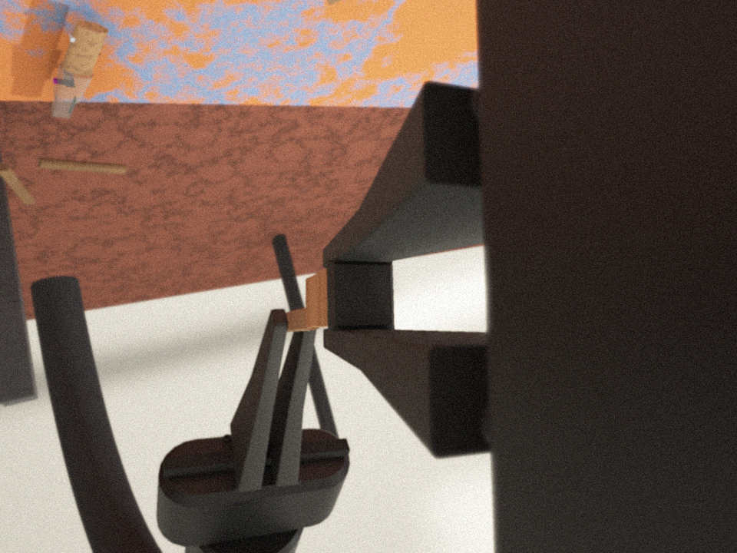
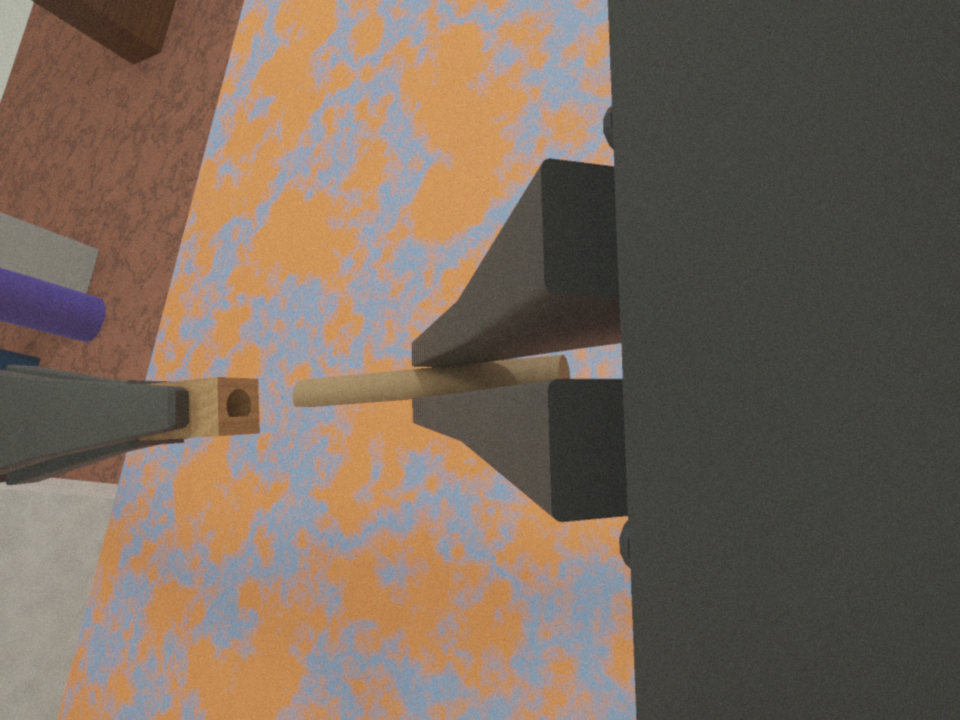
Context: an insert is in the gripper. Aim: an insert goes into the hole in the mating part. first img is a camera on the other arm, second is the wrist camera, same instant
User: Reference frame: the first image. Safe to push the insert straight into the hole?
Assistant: No. Shift the insert 4.1 mm up in the image. Then slide it straight in.
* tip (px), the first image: (312, 318)
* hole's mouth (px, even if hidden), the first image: (329, 302)
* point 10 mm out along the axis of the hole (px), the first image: (321, 304)
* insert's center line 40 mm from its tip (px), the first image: (290, 321)
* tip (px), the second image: (303, 397)
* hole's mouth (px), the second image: (239, 406)
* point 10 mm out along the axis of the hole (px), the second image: (268, 403)
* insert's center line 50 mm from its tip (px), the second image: (484, 381)
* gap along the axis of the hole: 24.9 mm
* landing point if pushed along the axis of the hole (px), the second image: (228, 403)
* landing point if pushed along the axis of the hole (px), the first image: (331, 315)
